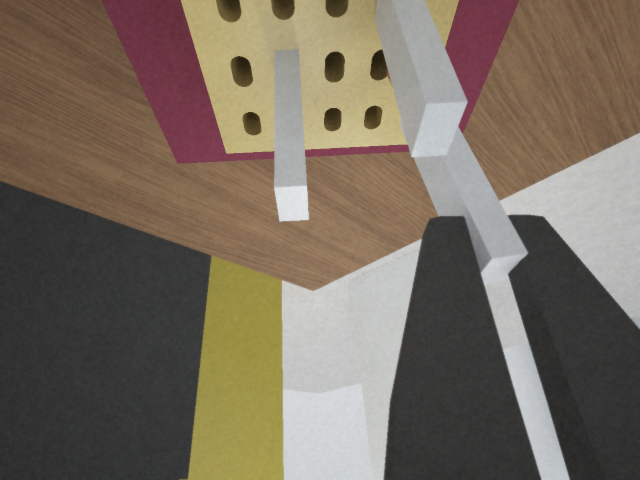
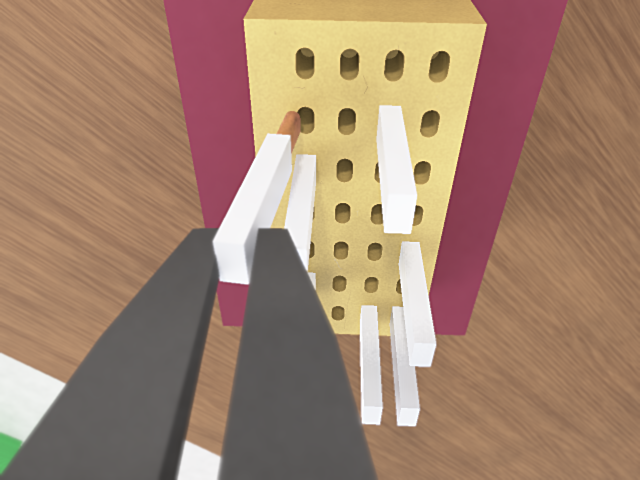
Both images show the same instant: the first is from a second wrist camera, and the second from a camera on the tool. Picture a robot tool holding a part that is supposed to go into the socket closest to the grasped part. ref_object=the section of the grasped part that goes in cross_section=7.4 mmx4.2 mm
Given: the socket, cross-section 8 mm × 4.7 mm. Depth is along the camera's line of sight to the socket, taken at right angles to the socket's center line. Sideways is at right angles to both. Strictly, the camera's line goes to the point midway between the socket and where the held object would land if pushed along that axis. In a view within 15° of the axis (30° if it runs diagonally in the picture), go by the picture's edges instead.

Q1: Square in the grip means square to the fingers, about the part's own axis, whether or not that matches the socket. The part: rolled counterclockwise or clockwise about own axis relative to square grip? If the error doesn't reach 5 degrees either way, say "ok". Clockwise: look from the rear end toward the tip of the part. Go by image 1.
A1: ok
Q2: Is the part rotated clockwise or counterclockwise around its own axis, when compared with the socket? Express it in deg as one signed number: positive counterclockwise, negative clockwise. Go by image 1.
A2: 0
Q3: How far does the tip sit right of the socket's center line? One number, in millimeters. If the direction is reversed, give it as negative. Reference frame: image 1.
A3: +3.4
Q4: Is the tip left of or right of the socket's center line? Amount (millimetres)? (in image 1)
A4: Right, 3.4 mm
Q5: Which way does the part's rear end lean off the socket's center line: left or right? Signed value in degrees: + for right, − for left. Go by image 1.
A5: +6
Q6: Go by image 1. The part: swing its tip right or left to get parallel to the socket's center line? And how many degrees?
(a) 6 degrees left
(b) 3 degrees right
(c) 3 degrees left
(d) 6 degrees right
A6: d
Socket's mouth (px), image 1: [380, 65]
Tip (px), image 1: [395, 63]
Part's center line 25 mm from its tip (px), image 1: [430, 135]
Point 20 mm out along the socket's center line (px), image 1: [395, 121]
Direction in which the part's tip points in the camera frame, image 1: [-0.17, -0.84, 0.52]
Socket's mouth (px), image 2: [305, 120]
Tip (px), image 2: [293, 123]
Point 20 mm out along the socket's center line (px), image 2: [299, 159]
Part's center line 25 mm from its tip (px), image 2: [271, 172]
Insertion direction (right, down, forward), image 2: [0.05, -0.64, 0.76]
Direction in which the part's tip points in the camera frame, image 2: [0.16, -0.63, 0.76]
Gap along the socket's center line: 0.4 mm
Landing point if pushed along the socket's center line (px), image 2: [293, 122]
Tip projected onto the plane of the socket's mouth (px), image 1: [395, 62]
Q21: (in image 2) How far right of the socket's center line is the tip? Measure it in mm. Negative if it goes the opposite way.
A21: -3.2
